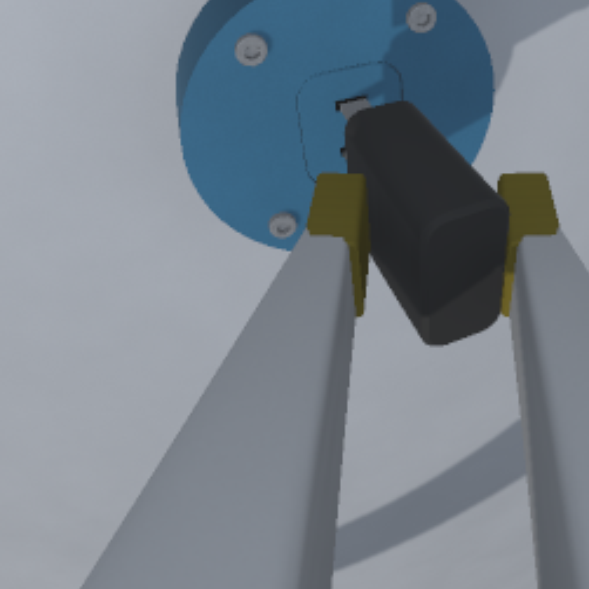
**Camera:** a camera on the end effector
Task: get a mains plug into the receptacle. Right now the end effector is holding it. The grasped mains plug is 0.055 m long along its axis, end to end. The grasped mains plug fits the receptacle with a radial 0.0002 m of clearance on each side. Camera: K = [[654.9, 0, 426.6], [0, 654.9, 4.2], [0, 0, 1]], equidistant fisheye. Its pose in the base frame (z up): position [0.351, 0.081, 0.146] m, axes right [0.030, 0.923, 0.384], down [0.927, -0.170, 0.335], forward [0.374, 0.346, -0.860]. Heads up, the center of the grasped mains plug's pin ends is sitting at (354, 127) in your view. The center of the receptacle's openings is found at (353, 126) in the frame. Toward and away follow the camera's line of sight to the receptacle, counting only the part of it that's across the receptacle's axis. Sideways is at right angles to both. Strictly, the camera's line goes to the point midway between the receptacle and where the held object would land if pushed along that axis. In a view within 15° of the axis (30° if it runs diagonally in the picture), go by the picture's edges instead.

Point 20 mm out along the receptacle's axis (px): (382, 173)
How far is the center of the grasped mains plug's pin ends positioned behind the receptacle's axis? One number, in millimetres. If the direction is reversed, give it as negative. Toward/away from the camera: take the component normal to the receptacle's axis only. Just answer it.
0.0
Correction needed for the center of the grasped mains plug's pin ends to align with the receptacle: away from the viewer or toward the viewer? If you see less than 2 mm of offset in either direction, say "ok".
ok
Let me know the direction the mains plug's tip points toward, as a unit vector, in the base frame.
[0.01, -0.04, -1.00]
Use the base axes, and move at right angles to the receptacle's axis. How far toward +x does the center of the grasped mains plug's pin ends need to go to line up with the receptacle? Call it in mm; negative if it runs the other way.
0.0
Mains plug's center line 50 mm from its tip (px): (452, 262)
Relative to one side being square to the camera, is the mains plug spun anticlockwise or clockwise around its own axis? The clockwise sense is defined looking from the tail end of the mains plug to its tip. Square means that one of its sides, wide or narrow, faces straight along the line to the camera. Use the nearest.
Clockwise
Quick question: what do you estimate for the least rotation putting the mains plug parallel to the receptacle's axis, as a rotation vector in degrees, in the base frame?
[3, 1, 0]
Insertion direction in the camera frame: [-0.38, -0.33, 0.86]
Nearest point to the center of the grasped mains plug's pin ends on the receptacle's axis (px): (354, 127)
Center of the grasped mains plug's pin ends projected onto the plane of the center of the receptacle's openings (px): (353, 126)
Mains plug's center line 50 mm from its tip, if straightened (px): (440, 268)
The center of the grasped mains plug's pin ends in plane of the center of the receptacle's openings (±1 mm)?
Yes
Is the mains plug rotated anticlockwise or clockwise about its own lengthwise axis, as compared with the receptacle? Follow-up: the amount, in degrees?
Clockwise, 2°
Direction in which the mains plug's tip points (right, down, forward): [-0.42, -0.32, 0.85]
